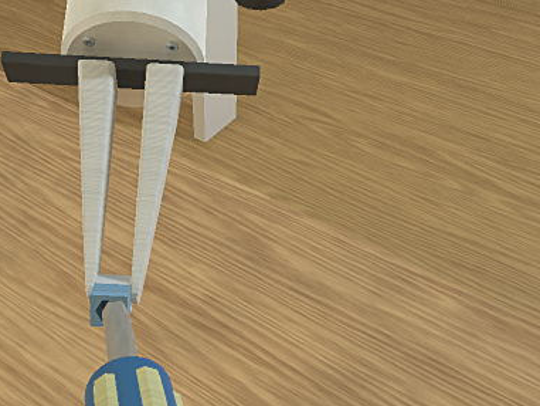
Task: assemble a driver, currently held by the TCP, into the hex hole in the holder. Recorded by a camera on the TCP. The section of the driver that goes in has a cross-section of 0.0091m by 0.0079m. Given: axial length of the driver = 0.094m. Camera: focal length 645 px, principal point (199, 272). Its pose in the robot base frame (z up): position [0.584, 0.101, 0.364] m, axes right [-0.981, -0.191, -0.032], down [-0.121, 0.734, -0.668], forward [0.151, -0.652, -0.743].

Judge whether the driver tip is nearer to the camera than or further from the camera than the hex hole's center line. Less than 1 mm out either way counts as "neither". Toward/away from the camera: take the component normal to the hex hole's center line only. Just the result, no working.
nearer

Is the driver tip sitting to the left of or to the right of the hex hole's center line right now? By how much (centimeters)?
right, 0.22 cm

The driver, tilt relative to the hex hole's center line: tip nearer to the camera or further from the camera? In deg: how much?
nearer, 1°

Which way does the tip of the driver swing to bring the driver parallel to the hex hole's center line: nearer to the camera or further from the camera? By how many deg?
further, 1°

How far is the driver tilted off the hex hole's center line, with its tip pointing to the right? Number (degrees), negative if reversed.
-11

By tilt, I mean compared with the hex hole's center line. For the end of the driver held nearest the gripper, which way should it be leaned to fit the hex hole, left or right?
left

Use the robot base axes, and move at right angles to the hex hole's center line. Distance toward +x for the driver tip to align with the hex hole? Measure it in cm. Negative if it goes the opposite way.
0.30

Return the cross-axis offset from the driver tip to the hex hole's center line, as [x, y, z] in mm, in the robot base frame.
[3.0, 2.2, -2.6]

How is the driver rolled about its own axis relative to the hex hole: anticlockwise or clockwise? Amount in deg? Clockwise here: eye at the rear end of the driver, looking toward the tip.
anticlockwise, 2°

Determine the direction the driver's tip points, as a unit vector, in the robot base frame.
[0.37, -0.84, -0.41]

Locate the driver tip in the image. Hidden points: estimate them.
(115, 311)

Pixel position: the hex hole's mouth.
(108, 311)

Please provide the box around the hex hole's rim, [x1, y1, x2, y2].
[95, 300, 121, 322]

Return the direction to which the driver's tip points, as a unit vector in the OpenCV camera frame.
[-0.19, -0.39, 0.90]

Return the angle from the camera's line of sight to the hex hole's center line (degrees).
23°

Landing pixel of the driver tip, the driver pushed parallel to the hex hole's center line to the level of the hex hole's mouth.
(117, 303)
